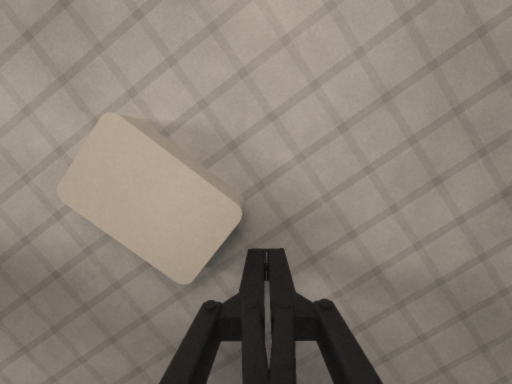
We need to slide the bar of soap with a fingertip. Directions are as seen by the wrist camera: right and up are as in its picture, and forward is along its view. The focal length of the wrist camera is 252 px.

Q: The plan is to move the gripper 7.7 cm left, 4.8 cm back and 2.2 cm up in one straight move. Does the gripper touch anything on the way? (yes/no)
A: yes

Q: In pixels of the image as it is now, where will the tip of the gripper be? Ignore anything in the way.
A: [61, 229]

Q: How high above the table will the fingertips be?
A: 5.6 cm

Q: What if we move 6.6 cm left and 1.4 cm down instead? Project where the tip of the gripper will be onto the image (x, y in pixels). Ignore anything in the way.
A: [147, 282]

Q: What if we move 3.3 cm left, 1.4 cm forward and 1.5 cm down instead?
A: [211, 276]
